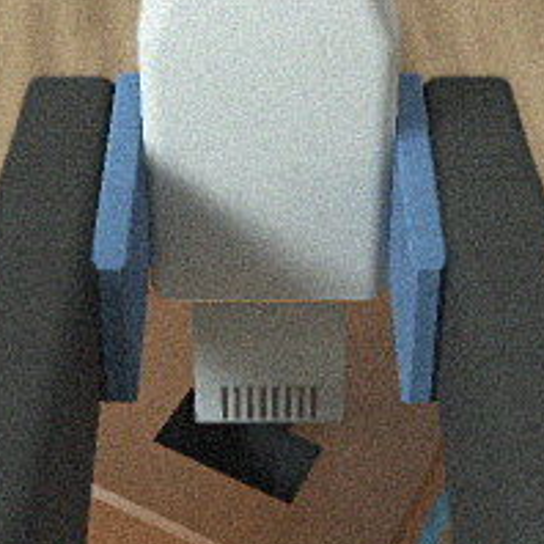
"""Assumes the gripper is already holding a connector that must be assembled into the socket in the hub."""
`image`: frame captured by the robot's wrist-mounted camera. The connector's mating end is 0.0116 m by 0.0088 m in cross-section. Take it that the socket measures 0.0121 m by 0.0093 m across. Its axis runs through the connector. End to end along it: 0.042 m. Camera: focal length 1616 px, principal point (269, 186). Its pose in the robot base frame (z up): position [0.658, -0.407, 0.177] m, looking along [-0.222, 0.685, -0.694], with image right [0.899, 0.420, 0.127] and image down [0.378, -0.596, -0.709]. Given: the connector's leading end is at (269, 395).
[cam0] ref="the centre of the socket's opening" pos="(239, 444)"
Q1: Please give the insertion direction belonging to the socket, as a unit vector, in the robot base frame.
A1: [0.00, -0.12, -0.99]
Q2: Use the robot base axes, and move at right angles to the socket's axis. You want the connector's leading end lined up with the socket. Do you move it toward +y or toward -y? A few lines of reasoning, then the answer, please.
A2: Move to the right ≈ -1.4 mm, along [0.97, 0.25, -0.03]
Move away from the viewer ≈ -3.8 mm, along [-0.25, 0.96, -0.12]
y: -1.4 × 0.25 + -3.8 × 0.96 = -4.0 mm
Answer: -y
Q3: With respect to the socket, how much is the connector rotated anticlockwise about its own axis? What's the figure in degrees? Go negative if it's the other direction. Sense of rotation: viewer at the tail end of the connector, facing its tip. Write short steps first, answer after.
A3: Across its tip, its midline runs from (197, 395) to (340, 395)
Matched to the socket, that would run from (204, 375) to (335, 415)
So it's rolled about 24° anticlockwise
Answer: 24
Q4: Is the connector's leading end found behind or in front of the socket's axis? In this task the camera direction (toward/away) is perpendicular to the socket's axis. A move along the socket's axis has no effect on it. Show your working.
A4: Tip at (269, 395), socket at (239, 444)
Gap along the axis ≈ 2.4 mm
Pushed straight in, it lands at (264, 415)
Its miss has a component of 34.0 px away from the viewer
Scale that way ≈ 8.94 px/mm
Offset = 34.0 / 8.94 = 3.8 mm
Answer: behind
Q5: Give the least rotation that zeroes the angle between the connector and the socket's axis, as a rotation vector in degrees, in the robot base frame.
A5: [-2, 10, -1]
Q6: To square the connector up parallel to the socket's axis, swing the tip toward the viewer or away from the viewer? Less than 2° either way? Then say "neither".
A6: neither
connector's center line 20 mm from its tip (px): (269, 195)
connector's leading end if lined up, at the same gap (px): (244, 423)
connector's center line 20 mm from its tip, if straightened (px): (317, 205)
